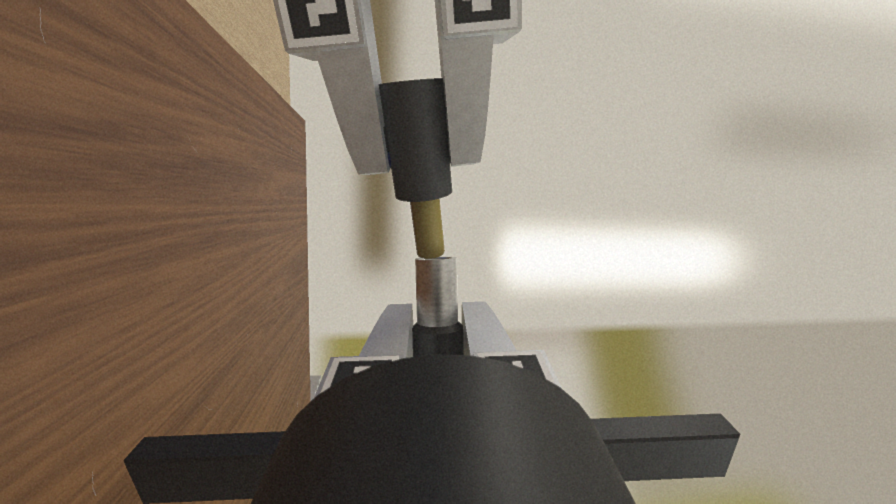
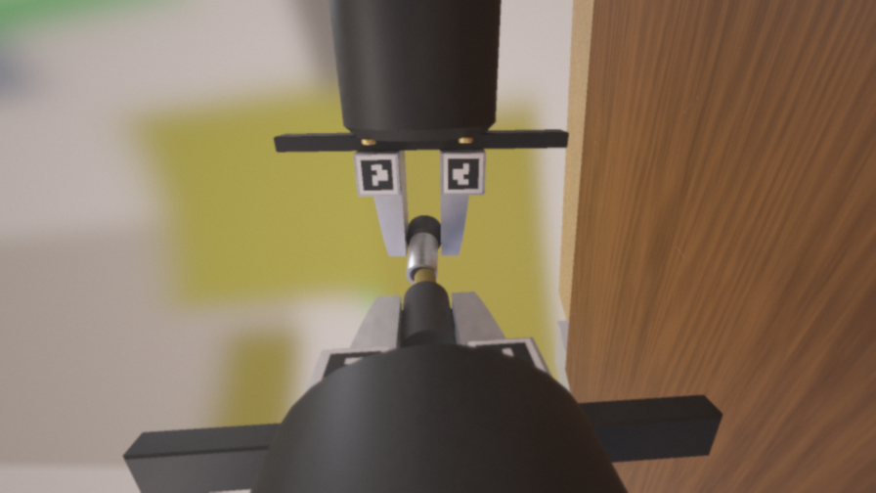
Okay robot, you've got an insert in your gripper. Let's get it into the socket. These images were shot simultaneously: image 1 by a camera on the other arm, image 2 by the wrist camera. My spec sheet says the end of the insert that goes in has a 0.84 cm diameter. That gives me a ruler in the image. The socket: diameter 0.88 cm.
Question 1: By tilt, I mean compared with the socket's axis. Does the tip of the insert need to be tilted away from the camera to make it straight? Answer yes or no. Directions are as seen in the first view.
no

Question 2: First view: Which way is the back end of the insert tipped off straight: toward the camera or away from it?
The back end is tipped toward the camera.
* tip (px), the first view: (430, 253)
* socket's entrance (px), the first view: (436, 258)
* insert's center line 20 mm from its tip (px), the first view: (423, 187)
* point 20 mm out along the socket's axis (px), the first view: (434, 190)
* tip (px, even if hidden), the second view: (425, 277)
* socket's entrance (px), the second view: (421, 275)
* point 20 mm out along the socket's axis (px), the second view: (418, 315)
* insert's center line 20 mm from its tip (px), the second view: (426, 303)
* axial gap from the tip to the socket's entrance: 2 mm
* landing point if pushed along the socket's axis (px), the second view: (425, 275)
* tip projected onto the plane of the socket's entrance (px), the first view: (431, 258)
